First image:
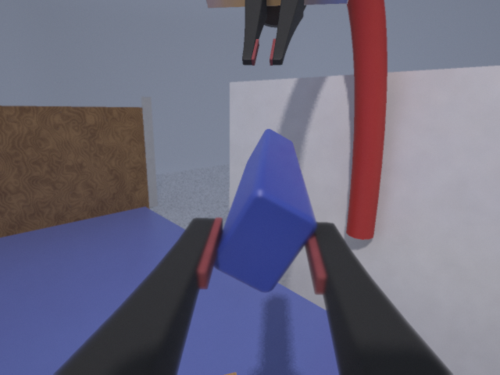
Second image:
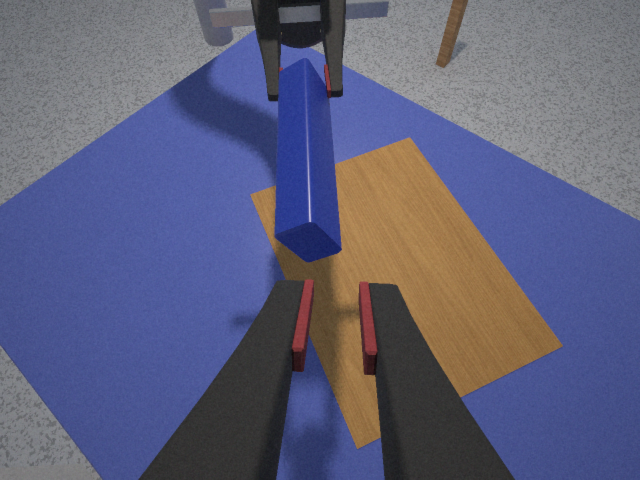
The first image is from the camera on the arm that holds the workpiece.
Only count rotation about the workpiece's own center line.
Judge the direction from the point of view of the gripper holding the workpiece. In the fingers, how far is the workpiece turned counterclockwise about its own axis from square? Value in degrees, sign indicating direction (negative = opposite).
-28
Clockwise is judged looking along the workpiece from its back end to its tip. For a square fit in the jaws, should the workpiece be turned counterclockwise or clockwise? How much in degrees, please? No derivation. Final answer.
Counterclockwise, 28°
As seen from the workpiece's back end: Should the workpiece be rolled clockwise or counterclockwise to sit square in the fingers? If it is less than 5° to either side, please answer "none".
Counterclockwise
